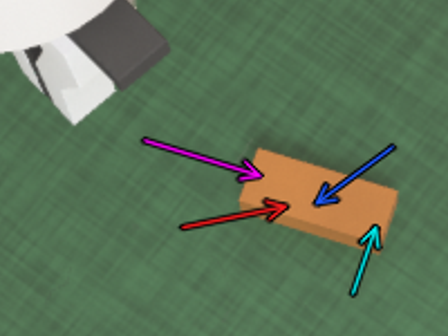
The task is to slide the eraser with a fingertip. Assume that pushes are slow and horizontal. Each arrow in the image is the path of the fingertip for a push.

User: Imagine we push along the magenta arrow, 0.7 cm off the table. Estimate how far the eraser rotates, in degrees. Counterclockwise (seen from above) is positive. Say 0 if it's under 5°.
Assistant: 0
